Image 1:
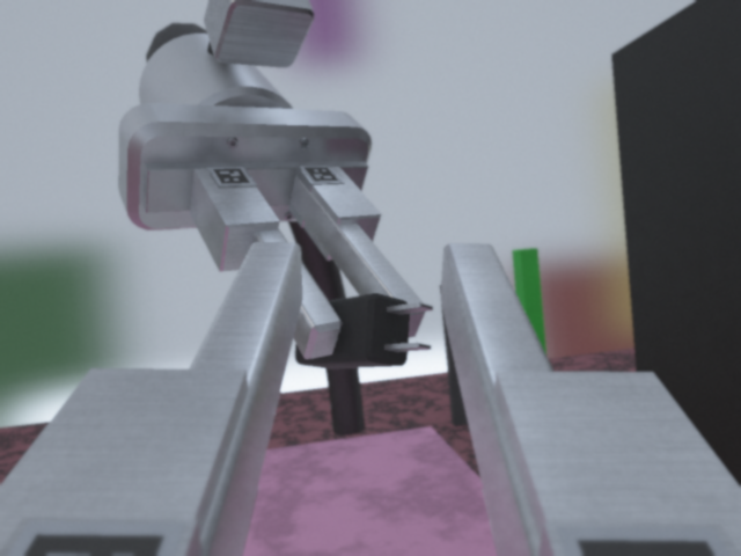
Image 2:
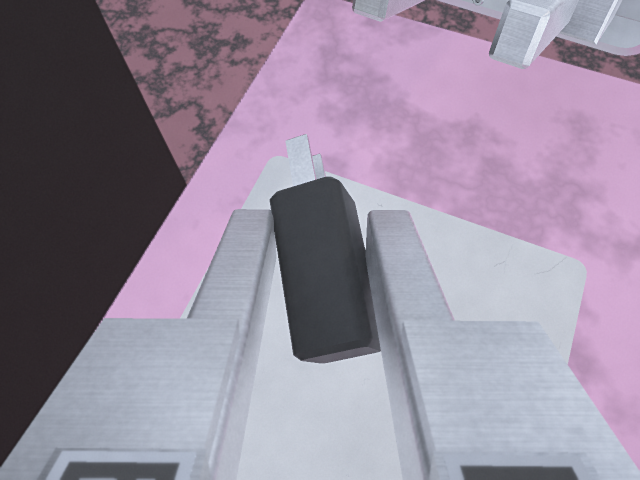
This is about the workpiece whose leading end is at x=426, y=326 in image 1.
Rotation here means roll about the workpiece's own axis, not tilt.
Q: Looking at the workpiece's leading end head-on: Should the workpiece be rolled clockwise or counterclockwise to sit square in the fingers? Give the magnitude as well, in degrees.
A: 18 deg counterclockwise
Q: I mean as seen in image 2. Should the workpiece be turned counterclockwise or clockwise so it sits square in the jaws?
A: Clockwise
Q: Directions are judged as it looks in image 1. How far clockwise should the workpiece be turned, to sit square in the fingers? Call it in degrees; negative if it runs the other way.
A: -18
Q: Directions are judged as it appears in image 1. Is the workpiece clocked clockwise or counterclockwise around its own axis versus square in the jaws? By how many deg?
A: 18 deg clockwise
